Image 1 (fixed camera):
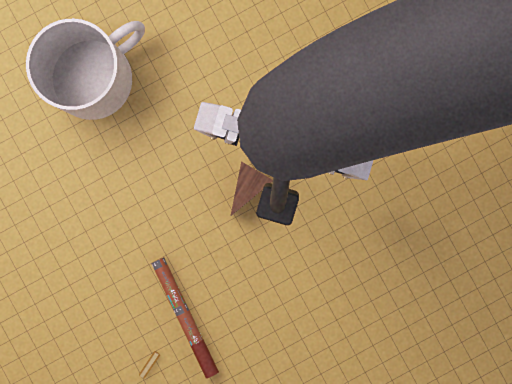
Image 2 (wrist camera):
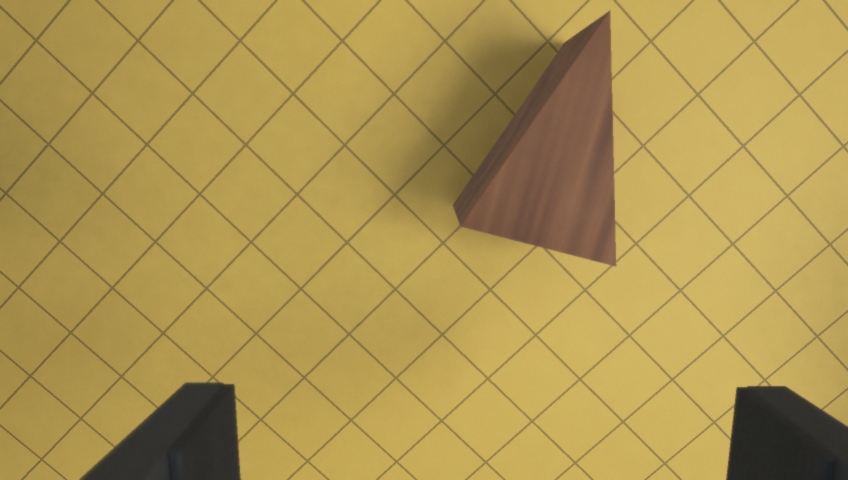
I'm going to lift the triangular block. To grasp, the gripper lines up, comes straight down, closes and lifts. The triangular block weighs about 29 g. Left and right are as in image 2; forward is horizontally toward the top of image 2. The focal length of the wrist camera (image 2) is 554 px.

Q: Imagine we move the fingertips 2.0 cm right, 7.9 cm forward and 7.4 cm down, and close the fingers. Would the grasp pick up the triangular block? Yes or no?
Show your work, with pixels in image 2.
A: Open fingertips: (378, 44) and (686, 45)
Their height above the table: 1.2 cm
Way in: clear.
The fingers overlap it by 3.1 cm from their tips.
Width at the pads: 0.9 cm
Once gripped, the pads press on it about 20° from head-on.
Weight: about 29 g
Center of mass: (542, 167), 3.0 cm horizontally from the middle of where it's gripped
The pads can hold that.
Answer: Yes
